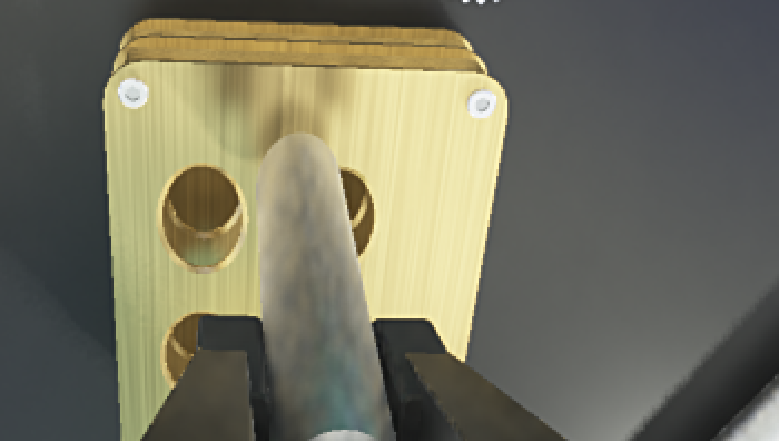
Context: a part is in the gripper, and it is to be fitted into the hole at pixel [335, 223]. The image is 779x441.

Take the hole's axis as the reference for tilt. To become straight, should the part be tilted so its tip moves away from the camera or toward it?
It should be tilted so its tip moves away from the camera.
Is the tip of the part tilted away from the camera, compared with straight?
No
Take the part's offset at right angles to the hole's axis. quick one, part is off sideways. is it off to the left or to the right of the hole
to the left
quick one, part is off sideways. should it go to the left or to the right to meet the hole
to the right
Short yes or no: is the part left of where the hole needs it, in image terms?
Yes
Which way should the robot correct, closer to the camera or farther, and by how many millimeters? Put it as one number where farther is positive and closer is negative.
+12.7 mm
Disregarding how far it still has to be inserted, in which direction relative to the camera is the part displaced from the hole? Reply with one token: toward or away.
toward
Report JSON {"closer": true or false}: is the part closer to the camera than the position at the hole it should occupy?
{"closer": true}
